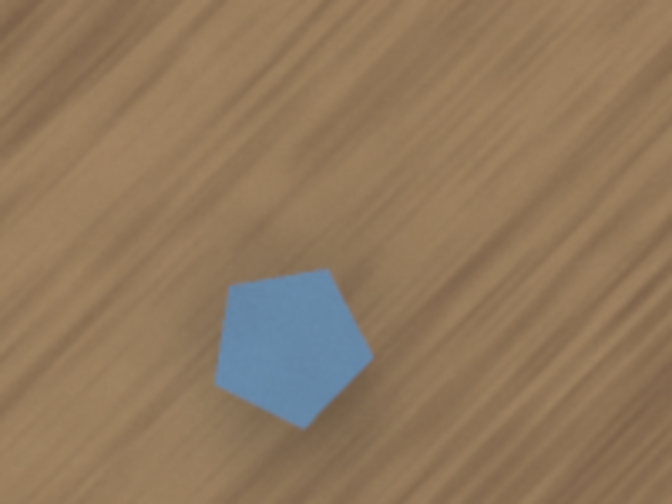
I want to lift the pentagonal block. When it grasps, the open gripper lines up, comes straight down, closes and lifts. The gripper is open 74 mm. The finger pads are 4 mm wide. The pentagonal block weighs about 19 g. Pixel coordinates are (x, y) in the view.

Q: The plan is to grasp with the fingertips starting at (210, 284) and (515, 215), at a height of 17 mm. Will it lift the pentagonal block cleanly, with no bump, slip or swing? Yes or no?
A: No
